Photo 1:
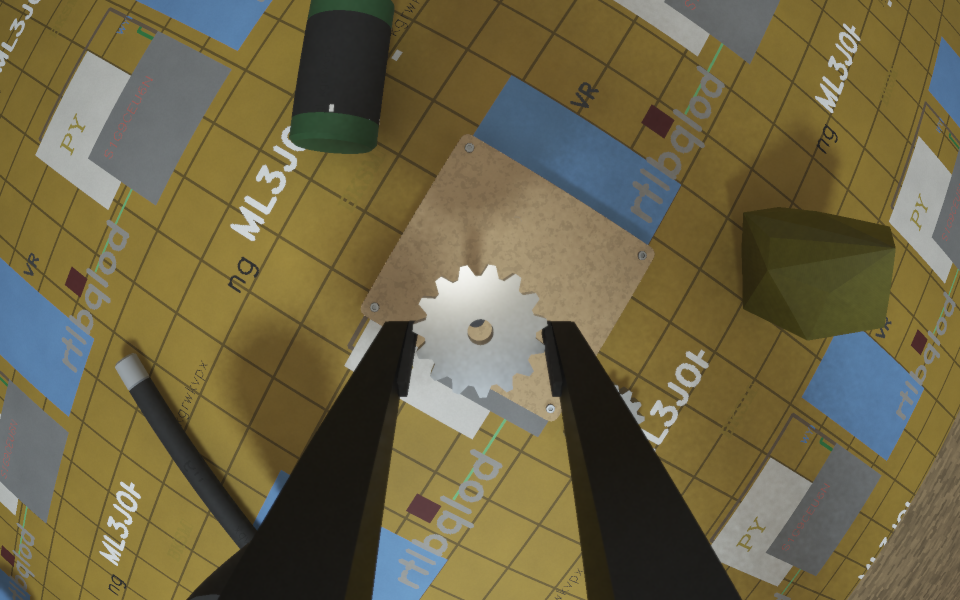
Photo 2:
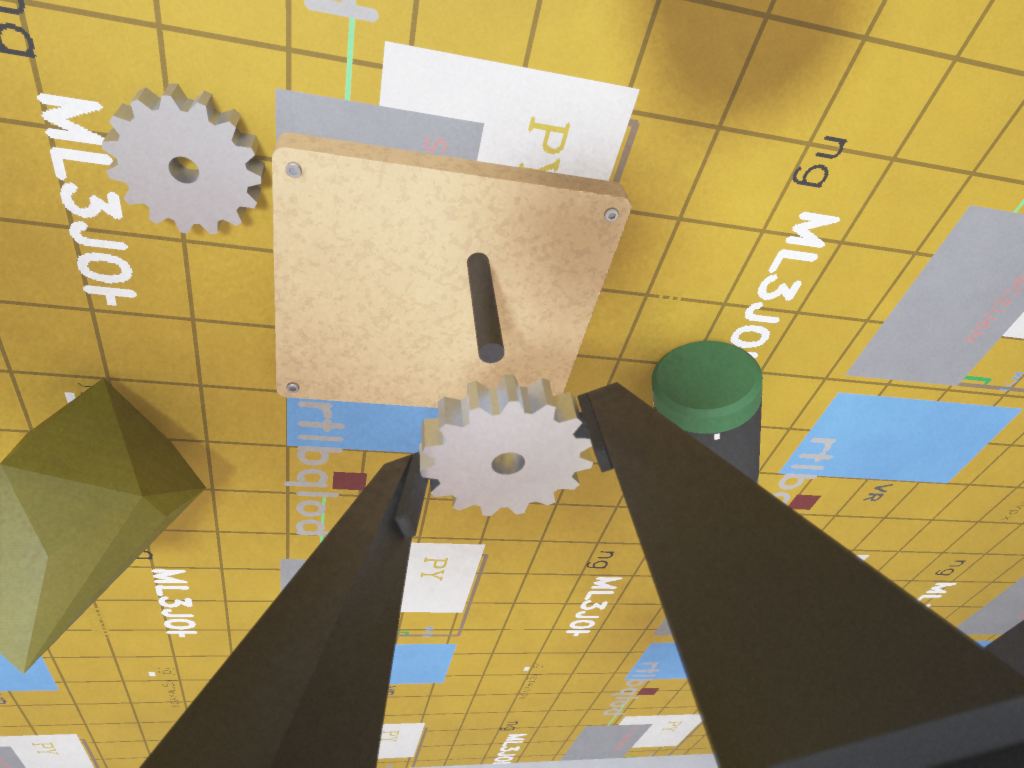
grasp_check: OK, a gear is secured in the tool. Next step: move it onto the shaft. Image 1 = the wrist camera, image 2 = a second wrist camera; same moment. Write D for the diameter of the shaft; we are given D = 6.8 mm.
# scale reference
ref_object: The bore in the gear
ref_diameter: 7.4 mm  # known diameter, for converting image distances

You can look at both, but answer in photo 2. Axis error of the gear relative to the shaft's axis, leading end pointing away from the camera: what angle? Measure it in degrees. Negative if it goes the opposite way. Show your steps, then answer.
Leading end at (504, 436)
10 mm back along its center line: (509, 471)
If it were straight, that would be at (509, 471)
The difference has a component of 0.0 px away from the camera
At about 2.94 px/mm, that's 0.0 / 2.94 = 0.0 mm
Its tail end leans asin(0.0 / 10) = 0° that way
Answer: 0

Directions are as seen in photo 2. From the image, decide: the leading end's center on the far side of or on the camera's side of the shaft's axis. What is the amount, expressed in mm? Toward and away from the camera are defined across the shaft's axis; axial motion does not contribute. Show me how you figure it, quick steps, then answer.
Leading end at (504, 436), shaft at (491, 353)
Gap along the axis ≈ 28.5 mm
Pushed straight on, it lands at (491, 354)
Its miss has a component of 0.8 px away from the camera
Scale that way ≈ 2.95 px/mm
Offset = 0.8 / 2.95 = 0.3 mm
Answer: Far side, 0.3 mm

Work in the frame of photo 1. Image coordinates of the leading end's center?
(479, 328)

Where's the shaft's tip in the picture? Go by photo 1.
(475, 317)

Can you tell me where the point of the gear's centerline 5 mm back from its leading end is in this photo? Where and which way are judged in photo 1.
(480, 330)

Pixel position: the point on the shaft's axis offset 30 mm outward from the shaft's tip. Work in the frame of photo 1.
(479, 330)

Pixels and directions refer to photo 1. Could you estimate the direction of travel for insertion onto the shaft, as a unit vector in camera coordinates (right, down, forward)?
[-0.05, -0.09, 1.00]

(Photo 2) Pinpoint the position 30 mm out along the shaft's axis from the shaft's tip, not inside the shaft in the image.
(504, 441)

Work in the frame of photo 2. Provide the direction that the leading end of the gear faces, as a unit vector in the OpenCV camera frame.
[-0.11, -0.69, 0.72]

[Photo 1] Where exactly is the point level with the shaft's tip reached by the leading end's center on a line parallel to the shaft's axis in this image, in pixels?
(475, 316)
